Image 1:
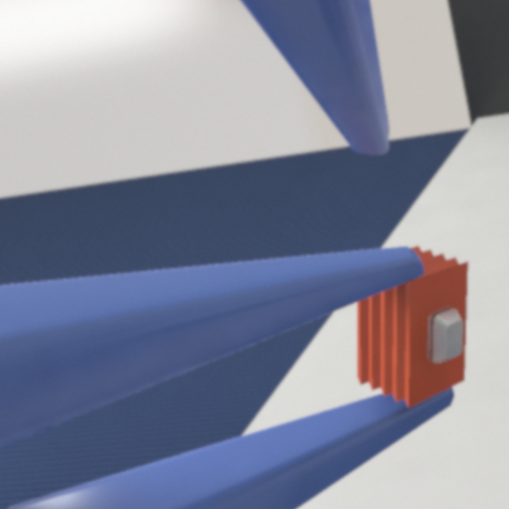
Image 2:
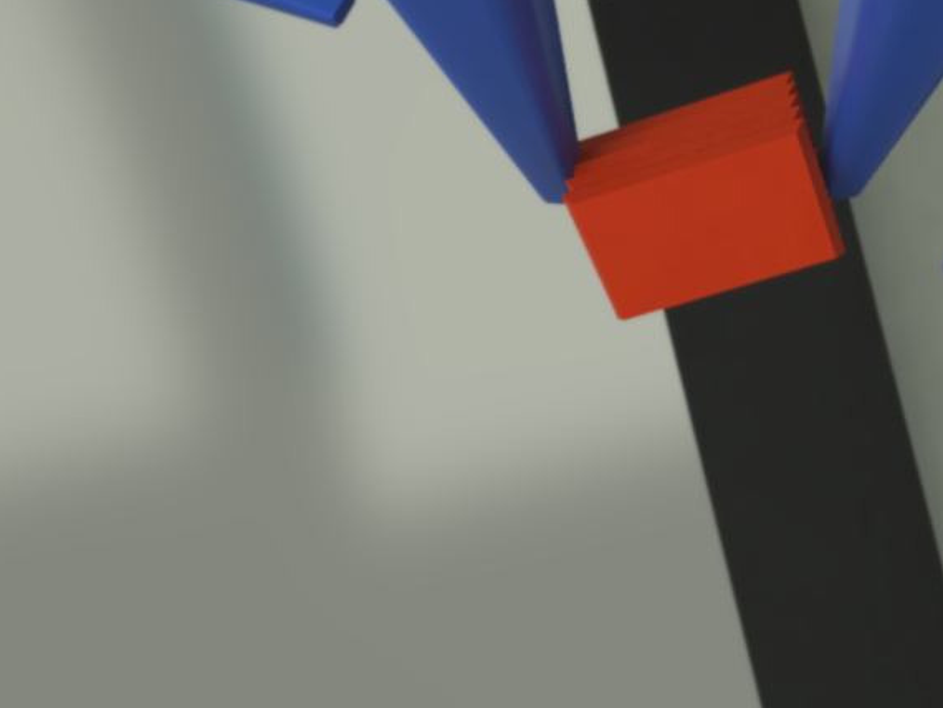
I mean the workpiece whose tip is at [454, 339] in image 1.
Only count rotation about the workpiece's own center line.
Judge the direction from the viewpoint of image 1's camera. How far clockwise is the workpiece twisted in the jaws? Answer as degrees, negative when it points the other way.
18

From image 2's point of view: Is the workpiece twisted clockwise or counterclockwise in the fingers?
Counterclockwise
